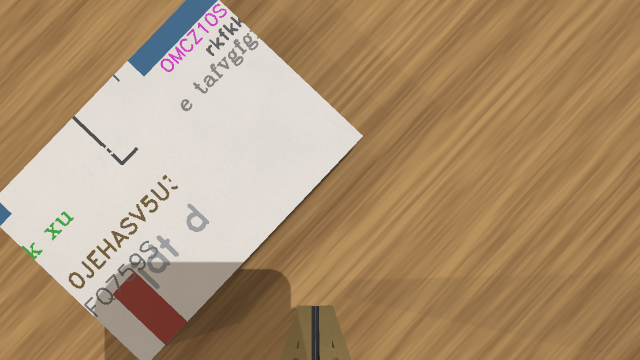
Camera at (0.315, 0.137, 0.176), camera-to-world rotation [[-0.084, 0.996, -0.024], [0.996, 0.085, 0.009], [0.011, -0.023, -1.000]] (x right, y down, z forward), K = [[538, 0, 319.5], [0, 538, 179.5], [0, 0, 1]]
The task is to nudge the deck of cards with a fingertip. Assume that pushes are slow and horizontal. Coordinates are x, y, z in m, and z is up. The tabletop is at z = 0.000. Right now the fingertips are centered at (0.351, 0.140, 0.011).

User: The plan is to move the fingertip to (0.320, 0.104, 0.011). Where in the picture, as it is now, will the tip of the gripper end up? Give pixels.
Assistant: (206, 200)

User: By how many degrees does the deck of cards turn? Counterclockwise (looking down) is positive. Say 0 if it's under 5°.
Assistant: 0
